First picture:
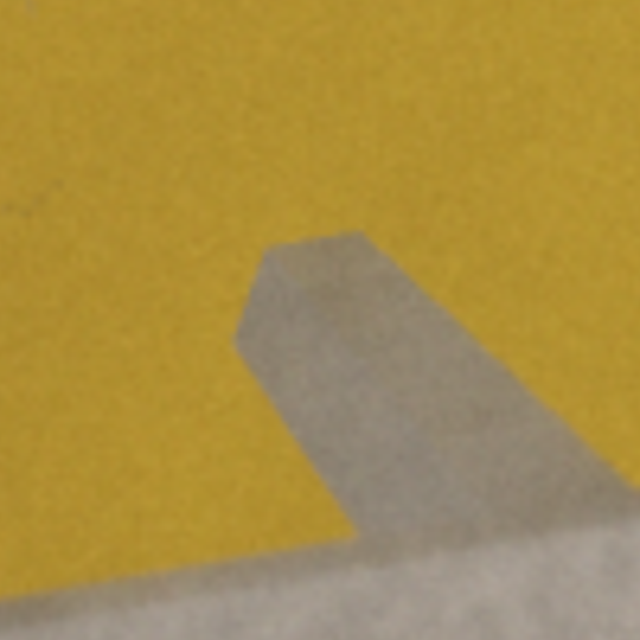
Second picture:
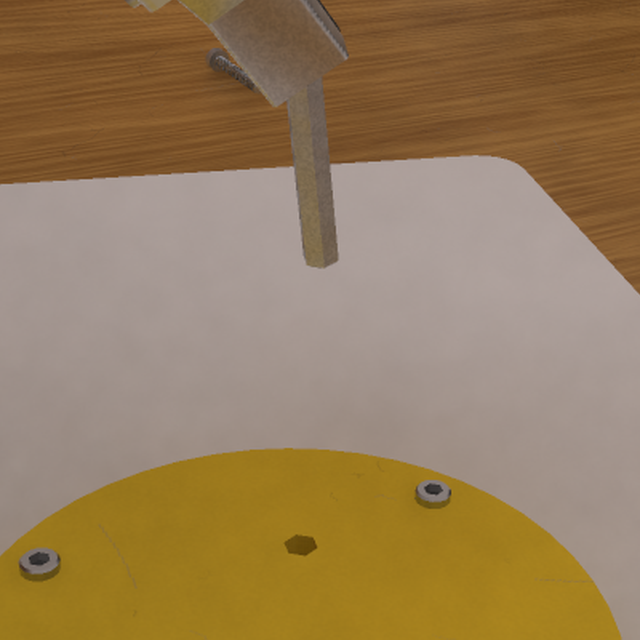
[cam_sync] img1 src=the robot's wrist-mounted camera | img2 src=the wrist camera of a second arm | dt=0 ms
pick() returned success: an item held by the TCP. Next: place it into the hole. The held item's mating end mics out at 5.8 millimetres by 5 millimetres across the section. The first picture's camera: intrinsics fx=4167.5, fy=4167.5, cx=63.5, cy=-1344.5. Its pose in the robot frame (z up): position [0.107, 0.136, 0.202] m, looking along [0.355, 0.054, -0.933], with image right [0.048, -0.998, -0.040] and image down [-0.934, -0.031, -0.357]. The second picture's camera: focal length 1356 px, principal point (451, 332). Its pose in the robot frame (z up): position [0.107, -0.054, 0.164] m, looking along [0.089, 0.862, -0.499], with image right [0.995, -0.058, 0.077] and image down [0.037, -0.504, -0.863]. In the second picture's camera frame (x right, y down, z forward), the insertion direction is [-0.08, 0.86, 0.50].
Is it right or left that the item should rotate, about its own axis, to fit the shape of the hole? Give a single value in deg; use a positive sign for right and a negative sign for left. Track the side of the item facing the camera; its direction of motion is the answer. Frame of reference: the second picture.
7
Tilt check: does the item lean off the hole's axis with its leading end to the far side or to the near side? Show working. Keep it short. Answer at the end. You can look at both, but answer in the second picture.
Leading end at (321, 259)
20 mm back along its center line: (309, 145)
If it were straight, that would be at (325, 139)
The difference has a component of 5.2 px to the near side
At about 2.61 px/mm, that's 5.2 / 2.61 = 2.0 mm
Its rear end leans asin(2.0 / 20) = 6° that way, so its leading end points to the far side
Answer: far side
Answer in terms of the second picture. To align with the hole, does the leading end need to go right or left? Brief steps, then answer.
Leading end at (321, 259), hole at (300, 545)
Gap along the axis ≈ 54.3 mm
Pushed straight in, it lands at (312, 536)
Its miss has a component of 11.1 px right
Scale that way ≈ 5.78 px/mm
Offset = 11.1 / 5.78 = 1.9 mm
Answer: left
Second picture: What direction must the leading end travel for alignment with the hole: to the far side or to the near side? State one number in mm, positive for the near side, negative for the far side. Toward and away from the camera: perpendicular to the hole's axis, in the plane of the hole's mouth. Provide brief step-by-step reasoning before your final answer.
Leading end at (321, 259), hole at (300, 545)
Gap along the axis ≈ 54.3 mm
Pushed straight in, it lands at (312, 536)
Its miss has a component of 9.0 px to the far side
Scale that way ≈ 3.66 px/mm
Offset = 9.0 / 3.66 = 2.5 mm
Answer: 2.5
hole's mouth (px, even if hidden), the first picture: (359, 354)
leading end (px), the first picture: (325, 325)
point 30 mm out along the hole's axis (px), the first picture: (382, 374)
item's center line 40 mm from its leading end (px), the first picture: (552, 596)
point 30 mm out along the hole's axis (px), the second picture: (304, 399)
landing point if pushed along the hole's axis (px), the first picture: (301, 303)
